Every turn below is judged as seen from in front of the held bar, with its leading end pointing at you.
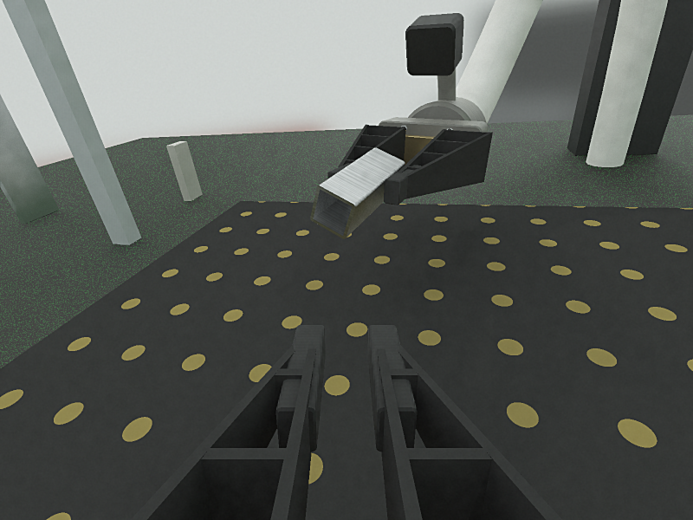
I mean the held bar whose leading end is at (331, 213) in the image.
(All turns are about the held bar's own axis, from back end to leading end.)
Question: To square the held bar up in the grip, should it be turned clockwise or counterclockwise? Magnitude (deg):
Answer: Counterclockwise, 20°
